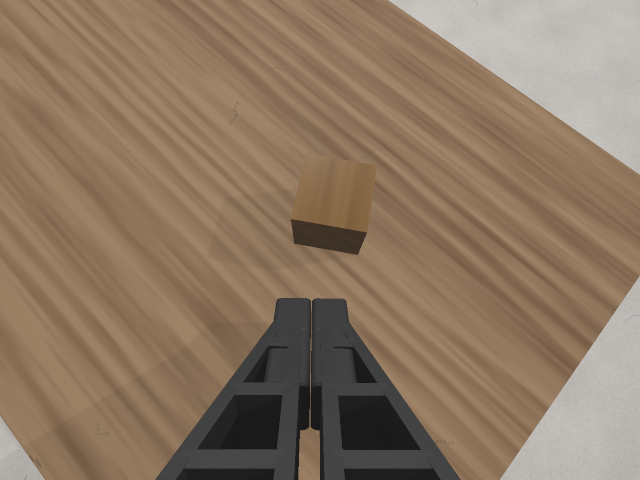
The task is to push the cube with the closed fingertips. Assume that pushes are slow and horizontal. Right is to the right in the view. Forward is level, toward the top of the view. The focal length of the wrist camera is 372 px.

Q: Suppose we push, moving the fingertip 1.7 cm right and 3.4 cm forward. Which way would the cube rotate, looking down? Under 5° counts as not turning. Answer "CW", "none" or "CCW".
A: CCW
